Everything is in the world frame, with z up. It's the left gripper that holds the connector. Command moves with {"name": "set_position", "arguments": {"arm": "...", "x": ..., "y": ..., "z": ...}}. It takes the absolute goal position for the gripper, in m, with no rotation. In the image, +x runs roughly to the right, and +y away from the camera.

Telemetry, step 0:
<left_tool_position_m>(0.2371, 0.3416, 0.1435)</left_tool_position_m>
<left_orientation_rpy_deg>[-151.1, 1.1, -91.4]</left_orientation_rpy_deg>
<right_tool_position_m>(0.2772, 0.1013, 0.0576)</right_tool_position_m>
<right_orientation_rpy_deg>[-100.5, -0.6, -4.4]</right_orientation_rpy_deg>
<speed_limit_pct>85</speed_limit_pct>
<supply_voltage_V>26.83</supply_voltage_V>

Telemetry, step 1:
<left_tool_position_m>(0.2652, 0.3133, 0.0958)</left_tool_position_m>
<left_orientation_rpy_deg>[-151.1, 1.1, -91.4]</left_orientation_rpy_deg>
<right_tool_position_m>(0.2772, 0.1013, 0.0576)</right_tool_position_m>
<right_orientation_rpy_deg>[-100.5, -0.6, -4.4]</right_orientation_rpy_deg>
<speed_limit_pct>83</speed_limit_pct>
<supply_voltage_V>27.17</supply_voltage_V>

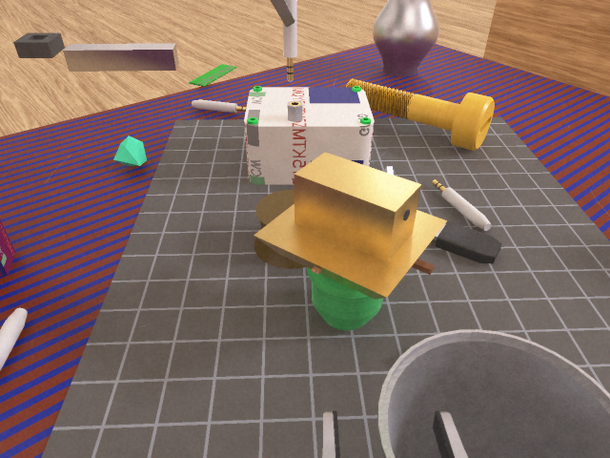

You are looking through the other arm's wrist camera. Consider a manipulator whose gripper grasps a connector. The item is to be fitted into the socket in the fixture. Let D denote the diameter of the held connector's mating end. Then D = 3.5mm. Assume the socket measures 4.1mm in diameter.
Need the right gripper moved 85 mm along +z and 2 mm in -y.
{"name": "set_position", "arguments": {"arm": "right", "x": 0.2772, "y": 0.0993, "z": 0.1426}}
